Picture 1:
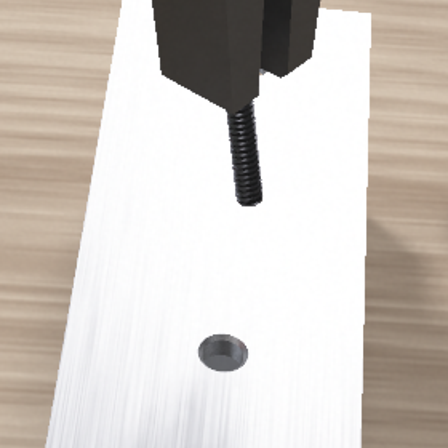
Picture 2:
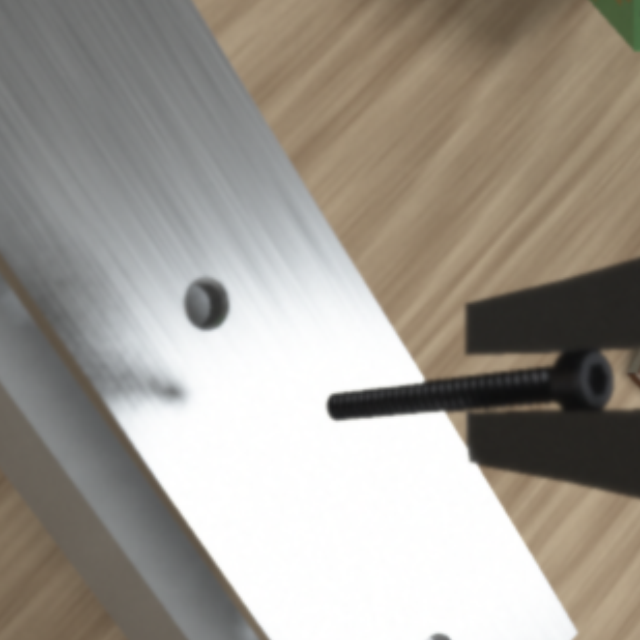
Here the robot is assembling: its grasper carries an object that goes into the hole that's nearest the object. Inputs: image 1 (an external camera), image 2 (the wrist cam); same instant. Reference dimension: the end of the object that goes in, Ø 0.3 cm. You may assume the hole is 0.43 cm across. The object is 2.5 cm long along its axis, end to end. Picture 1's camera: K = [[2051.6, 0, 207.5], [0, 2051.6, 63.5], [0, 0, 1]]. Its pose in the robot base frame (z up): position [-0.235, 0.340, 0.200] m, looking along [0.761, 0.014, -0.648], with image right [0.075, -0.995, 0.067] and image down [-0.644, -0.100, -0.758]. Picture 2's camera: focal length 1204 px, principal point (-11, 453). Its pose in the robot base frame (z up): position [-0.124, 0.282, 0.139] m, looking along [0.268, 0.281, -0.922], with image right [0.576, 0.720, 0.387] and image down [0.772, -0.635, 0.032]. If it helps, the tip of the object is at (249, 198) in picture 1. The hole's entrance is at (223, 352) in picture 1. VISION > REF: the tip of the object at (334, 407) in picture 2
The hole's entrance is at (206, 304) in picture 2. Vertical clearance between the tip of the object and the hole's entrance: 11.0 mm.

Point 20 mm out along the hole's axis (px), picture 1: (237, 215)
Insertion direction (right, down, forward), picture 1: [-0.07, 0.76, 0.65]
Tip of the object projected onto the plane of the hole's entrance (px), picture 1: (241, 271)
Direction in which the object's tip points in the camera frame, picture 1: [0.09, 0.78, 0.61]
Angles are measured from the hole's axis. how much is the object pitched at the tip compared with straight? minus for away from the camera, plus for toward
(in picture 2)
+9°
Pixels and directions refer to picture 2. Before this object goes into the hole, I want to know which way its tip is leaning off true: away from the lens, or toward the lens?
Toward the lens
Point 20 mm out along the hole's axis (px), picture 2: (343, 283)
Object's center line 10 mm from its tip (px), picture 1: (241, 125)
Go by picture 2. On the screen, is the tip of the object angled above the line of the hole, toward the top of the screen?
No
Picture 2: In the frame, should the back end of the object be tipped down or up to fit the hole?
down
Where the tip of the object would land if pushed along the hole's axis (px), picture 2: (261, 407)
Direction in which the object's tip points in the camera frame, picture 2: [-0.52, 0.05, 0.85]
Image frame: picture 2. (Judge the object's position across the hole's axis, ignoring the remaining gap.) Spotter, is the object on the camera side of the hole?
No
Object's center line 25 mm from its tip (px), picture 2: (597, 379)
